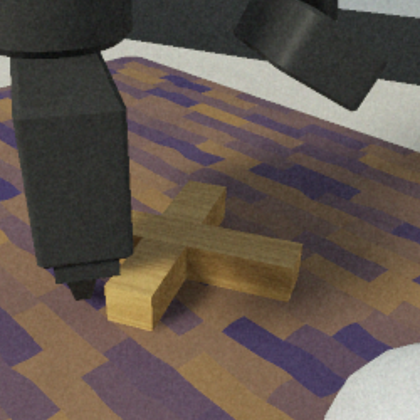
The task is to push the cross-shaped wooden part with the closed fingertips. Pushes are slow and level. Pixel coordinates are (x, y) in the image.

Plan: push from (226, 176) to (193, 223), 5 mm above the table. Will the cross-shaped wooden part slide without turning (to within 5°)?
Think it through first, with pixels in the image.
In the image, it goes mostly down.
The center of mass is at (172, 246). Projected to the push's height, it's at (172, 253).
The push's line passes through the center of mass.
Pushing down, through the center of mass, slides it with almost no turn.
Answer: Yes
